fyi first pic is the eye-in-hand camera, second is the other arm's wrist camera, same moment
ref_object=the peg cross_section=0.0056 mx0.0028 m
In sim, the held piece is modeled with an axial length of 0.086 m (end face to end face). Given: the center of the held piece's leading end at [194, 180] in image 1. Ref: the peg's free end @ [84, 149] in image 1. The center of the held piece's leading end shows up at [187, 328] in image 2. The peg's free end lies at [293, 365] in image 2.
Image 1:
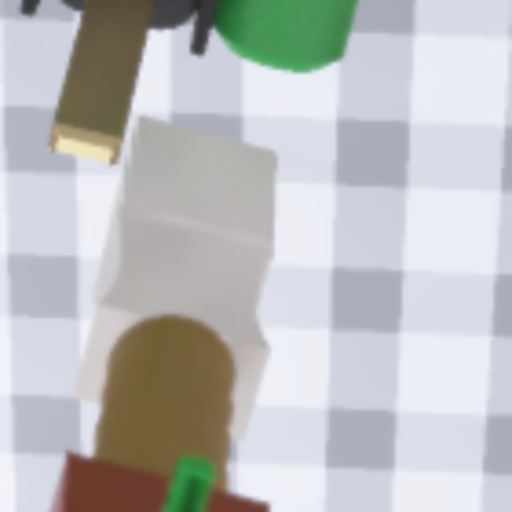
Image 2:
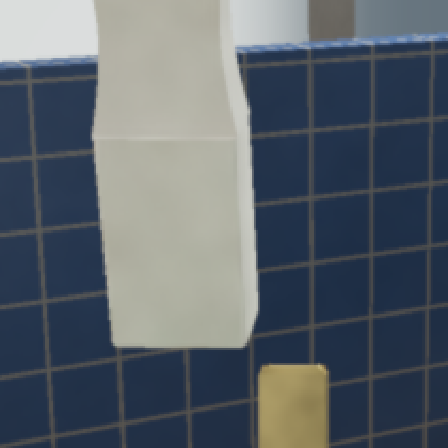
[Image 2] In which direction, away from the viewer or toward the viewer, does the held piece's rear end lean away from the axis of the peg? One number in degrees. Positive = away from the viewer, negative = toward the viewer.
-22.0

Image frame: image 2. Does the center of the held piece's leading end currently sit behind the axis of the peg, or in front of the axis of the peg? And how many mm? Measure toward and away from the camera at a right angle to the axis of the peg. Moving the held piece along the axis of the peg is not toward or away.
2 mm in front

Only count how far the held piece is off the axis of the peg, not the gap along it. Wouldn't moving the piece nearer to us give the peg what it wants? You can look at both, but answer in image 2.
No

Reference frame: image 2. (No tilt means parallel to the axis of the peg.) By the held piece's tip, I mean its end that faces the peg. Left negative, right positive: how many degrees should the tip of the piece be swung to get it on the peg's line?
-2.8°

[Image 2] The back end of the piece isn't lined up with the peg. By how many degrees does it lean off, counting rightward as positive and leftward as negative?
-2.8°

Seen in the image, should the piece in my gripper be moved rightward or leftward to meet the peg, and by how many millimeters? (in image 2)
Rightward, 9 mm

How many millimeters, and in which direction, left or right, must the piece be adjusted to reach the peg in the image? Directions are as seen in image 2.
9 mm, right
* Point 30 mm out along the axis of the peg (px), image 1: [11, 444]
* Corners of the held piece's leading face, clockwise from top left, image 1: [138, 112], [279, 150], [250, 247], [110, 210]
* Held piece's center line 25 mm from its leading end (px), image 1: [177, 317]
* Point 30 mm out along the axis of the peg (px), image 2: [293, 12]
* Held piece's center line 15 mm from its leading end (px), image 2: [175, 156]
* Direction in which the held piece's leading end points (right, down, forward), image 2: [0.00, 0.92, 0.39]
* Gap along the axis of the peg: 3 mm
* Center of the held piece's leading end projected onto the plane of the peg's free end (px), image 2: [187, 367]
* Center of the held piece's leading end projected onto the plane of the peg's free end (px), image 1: [200, 151]

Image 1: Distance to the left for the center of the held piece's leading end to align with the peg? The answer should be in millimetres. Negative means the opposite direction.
9

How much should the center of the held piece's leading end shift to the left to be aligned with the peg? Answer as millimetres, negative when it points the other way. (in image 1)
9

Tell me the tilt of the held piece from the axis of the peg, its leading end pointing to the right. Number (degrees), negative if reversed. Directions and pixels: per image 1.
-0.7
